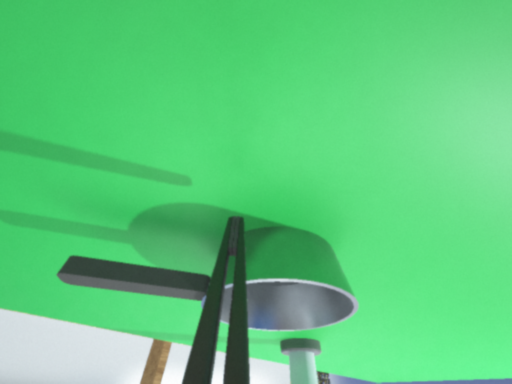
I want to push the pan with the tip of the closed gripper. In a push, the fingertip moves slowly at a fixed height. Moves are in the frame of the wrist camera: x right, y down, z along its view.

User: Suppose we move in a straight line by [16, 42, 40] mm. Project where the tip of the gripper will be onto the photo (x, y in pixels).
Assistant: [261, 264]

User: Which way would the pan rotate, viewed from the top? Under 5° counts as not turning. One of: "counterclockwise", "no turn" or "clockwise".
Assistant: no turn

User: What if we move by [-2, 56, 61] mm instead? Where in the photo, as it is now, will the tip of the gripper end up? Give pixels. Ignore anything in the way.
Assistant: [240, 272]

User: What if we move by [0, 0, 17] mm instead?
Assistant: [239, 216]

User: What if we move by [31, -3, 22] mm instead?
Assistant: [281, 212]
